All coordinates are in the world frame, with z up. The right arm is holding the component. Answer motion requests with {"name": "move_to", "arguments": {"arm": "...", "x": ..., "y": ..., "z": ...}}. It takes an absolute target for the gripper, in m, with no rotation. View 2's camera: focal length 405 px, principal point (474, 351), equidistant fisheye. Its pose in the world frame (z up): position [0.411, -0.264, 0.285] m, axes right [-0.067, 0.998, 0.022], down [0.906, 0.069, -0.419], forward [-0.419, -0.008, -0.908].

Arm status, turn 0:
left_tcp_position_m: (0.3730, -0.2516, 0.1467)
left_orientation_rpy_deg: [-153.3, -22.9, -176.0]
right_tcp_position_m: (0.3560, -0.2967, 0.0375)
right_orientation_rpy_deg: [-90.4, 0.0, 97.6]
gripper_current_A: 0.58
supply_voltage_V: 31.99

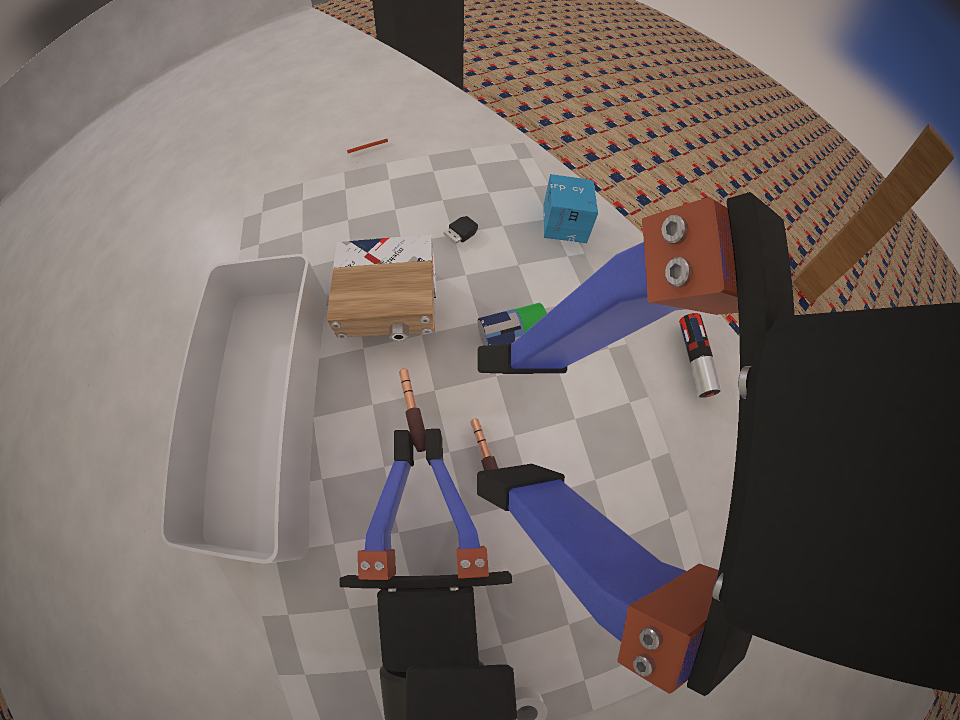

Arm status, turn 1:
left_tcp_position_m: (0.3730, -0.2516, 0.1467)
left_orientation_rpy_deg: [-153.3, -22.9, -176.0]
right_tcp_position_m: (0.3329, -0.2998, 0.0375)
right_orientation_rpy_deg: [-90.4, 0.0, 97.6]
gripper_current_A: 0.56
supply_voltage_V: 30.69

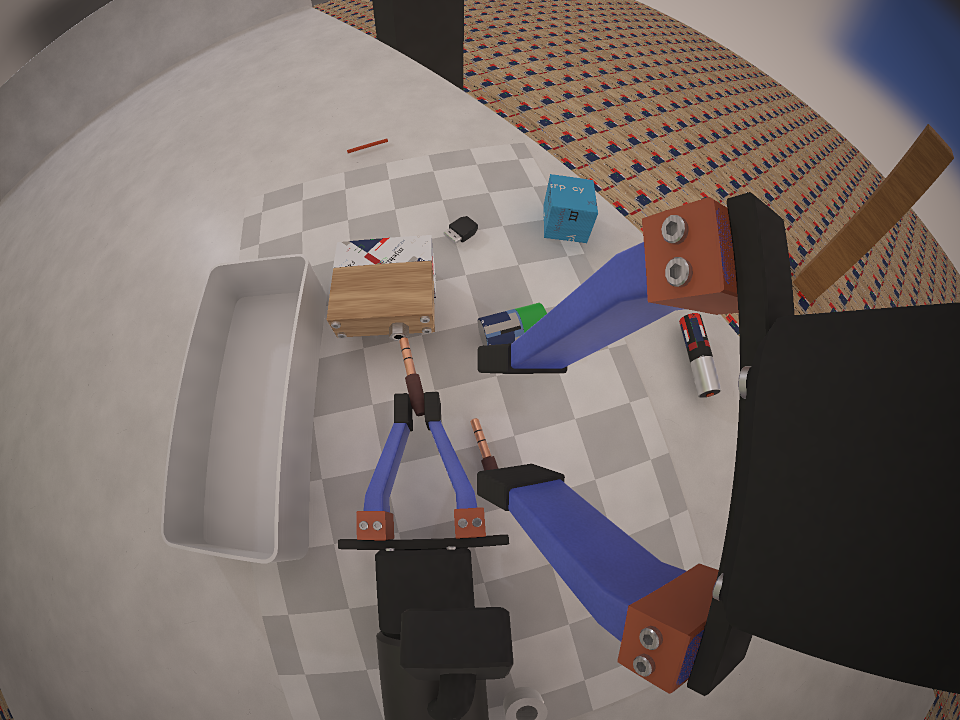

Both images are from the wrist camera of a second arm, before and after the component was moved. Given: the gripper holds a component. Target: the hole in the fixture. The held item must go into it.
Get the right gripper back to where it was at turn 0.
{"name": "move_to", "arguments": {"arm": "right", "x": 0.3560, "y": -0.2967, "z": 0.0375}}
